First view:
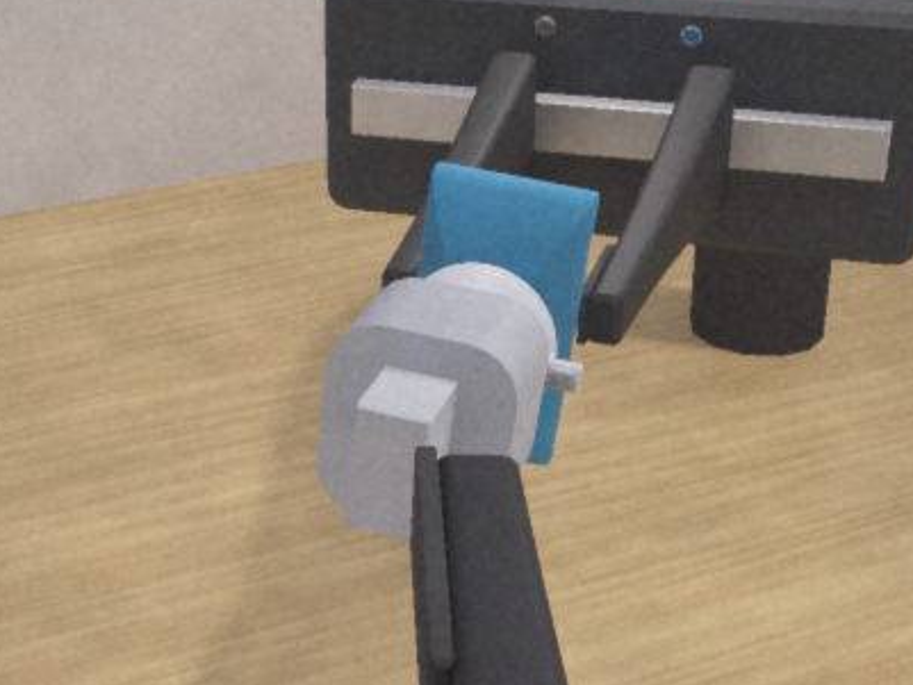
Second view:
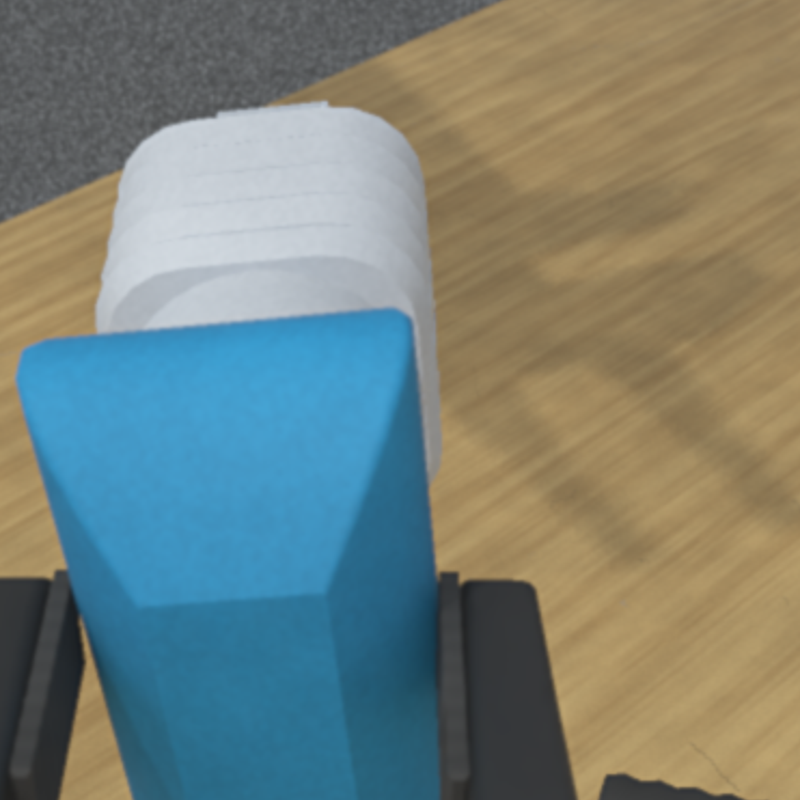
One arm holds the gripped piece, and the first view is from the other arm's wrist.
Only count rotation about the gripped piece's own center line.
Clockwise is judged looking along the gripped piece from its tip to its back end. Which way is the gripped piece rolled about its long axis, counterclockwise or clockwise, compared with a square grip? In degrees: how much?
5.8° clockwise
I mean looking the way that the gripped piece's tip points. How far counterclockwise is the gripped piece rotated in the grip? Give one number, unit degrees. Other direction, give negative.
5.8
